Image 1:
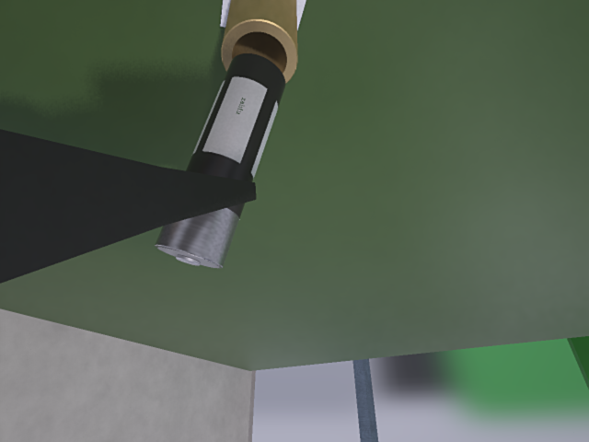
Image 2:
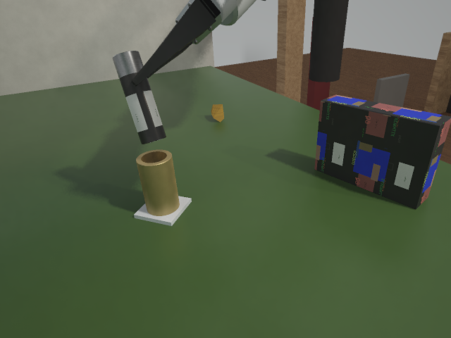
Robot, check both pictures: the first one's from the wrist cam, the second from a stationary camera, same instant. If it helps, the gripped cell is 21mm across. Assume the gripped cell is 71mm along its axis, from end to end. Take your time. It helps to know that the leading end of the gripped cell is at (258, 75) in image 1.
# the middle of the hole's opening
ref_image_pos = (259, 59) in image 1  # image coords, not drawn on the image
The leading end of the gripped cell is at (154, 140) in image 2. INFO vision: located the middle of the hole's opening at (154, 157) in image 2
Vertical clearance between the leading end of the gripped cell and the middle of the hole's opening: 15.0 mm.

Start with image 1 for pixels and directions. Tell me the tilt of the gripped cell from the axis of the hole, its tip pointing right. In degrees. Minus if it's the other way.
13

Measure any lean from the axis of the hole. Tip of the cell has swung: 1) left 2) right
2

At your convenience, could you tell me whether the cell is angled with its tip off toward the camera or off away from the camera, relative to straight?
Toward

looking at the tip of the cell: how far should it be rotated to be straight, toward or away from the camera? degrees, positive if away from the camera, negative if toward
+17°

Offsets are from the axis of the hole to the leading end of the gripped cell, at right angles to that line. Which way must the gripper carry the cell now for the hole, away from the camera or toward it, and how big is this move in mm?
Away from the camera, 3.0 mm.

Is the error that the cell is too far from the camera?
No
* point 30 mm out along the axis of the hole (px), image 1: (255, 109)
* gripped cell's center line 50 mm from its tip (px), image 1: (211, 199)
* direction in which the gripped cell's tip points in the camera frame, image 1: [0.27, -0.92, 0.29]
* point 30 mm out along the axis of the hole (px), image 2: (147, 123)
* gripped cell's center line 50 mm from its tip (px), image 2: (134, 80)
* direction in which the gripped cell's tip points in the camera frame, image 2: [0.28, 0.94, 0.18]
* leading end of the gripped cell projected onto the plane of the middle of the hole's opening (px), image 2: (157, 157)
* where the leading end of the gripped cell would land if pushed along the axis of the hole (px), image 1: (260, 52)

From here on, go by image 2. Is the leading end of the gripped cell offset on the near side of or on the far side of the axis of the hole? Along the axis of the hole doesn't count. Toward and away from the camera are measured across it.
near side

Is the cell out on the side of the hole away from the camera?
No
